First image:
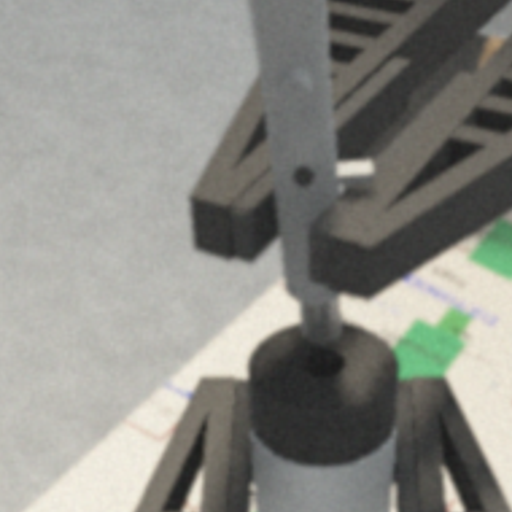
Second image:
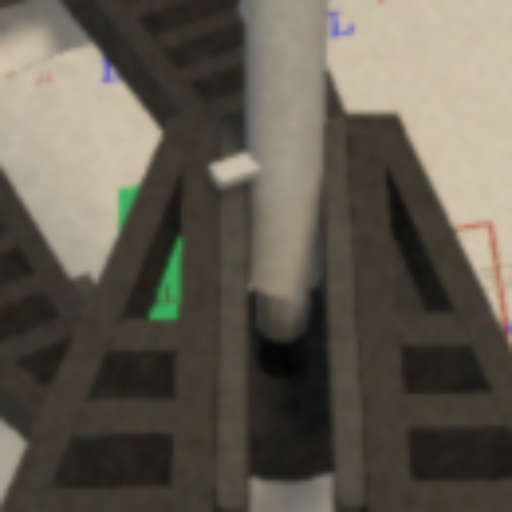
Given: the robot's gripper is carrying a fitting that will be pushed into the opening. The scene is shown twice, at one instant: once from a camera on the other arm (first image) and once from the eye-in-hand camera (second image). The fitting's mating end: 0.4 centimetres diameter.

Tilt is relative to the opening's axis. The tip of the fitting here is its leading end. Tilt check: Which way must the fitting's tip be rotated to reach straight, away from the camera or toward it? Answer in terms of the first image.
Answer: The tip must be rotated 5° toward the camera.

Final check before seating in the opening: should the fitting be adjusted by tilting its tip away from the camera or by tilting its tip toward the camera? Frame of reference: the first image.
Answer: It should be adjusted by tilting its tip 5° toward the camera.

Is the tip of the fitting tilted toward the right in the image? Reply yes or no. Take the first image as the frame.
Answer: yes
